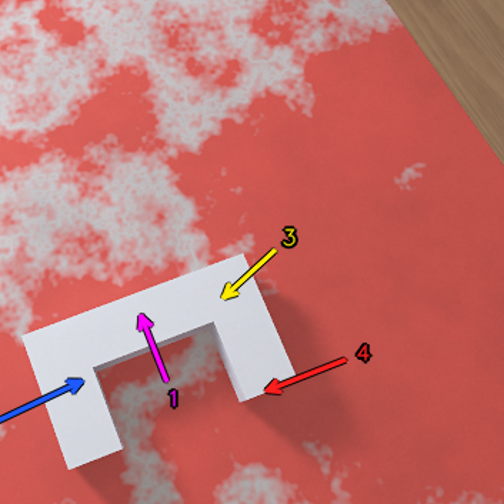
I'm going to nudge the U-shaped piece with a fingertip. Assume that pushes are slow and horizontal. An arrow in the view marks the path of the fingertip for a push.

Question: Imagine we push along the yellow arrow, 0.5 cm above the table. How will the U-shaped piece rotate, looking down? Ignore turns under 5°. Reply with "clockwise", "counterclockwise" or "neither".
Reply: neither
